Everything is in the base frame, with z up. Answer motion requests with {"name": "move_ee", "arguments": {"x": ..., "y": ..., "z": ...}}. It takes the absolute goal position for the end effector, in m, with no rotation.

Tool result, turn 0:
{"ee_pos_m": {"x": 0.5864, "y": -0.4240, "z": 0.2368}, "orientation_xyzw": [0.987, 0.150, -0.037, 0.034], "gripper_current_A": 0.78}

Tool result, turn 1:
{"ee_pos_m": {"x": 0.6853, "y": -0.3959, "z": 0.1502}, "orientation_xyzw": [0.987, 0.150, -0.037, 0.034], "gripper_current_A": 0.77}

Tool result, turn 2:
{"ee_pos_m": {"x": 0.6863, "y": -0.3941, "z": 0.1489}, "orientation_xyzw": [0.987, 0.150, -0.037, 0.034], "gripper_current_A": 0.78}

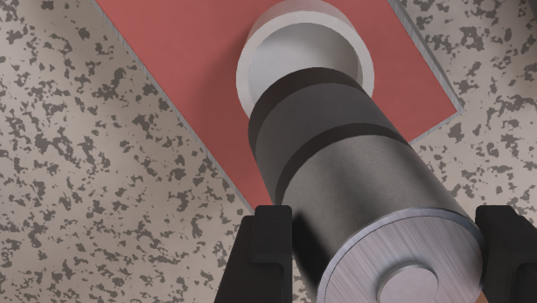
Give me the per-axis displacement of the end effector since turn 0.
{"x": 0.0999, "y": 0.0299, "z": -0.0879}

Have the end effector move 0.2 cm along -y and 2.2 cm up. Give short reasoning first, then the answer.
Now at {"x": 0.6863, "y": -0.3941, "z": 0.1489}
Move by {"x": 0.0000, "y": -0.0020, "z": 0.0220}
x: 0.6863 + 0.0000 = 0.6863
y: -0.3941 - 0.0020 = -0.3961
z: 0.1489 + 0.0220 = 0.1709
Answer: {"name": "move_ee", "arguments": {"x": 0.6863, "y": -0.3961, "z": 0.1709}}
